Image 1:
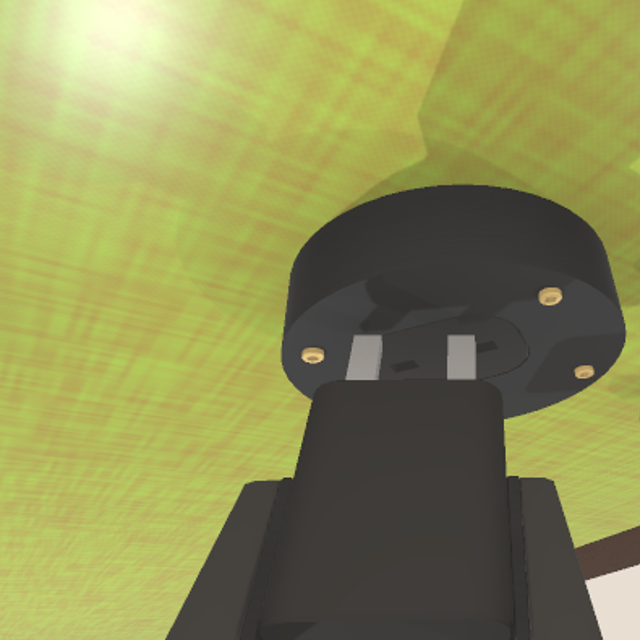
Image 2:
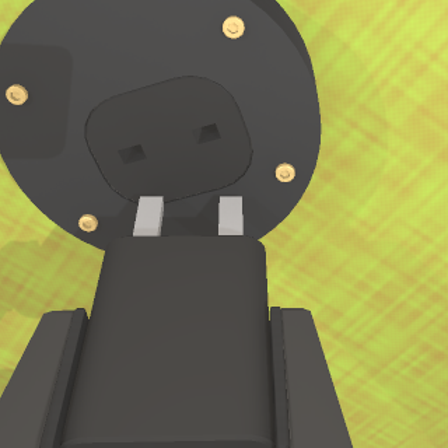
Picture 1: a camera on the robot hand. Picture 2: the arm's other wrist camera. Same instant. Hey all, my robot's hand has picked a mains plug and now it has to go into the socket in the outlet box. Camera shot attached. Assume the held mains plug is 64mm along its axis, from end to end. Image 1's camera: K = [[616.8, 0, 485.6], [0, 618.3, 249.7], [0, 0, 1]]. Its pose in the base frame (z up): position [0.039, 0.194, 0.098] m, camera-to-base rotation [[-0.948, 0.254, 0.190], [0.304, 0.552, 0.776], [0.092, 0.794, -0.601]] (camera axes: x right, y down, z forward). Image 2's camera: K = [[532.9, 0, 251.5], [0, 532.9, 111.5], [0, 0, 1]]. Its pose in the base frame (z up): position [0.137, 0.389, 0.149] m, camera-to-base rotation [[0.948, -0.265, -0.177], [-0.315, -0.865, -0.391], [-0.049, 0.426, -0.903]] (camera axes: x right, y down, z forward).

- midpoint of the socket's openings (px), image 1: (443, 357)
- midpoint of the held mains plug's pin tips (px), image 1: (415, 339)
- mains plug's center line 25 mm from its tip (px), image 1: (407, 430)
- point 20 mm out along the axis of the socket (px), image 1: (447, 431)
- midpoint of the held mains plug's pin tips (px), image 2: (191, 200)
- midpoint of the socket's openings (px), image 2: (168, 144)
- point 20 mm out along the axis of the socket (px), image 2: (152, 184)
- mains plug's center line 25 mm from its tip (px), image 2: (185, 278)
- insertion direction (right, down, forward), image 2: [0.05, -0.43, 0.90]
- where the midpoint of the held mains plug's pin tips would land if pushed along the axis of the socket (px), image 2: (193, 193)
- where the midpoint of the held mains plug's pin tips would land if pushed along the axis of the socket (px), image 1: (415, 328)

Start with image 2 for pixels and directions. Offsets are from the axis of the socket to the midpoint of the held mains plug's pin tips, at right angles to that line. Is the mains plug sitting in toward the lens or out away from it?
out

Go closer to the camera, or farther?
Closer.

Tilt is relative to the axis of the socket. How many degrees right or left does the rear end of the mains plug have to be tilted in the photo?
8.1° left.

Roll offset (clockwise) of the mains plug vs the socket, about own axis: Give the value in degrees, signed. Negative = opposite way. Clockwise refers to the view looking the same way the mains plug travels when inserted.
19.7

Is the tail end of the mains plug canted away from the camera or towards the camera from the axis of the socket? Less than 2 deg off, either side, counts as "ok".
away

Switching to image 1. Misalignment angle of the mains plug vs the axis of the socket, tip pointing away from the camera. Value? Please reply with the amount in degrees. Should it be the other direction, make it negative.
13.6
